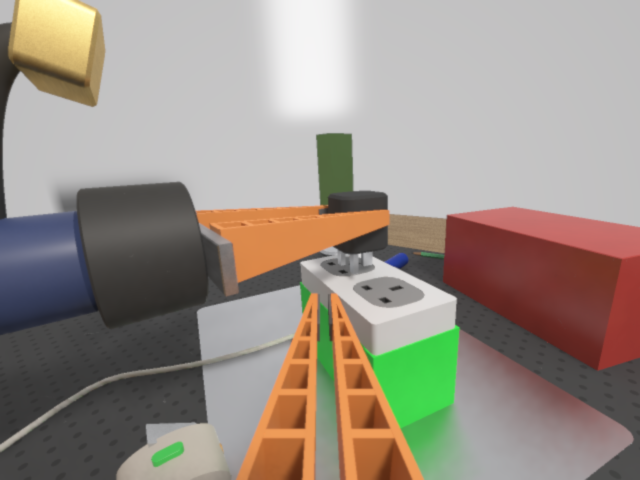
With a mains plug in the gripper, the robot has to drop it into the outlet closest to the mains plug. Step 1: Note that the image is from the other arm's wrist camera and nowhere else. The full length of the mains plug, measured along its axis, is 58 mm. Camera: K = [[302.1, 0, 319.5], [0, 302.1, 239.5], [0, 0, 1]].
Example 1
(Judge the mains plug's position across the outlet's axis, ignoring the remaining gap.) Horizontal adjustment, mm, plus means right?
-9.5 mm
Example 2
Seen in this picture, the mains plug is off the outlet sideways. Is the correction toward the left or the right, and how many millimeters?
Toward the left, 9.5 mm
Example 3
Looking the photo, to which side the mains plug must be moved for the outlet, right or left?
Left
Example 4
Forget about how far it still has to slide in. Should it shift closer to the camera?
No
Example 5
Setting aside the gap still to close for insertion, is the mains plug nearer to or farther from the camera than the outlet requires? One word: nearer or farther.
nearer
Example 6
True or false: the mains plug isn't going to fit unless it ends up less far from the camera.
False
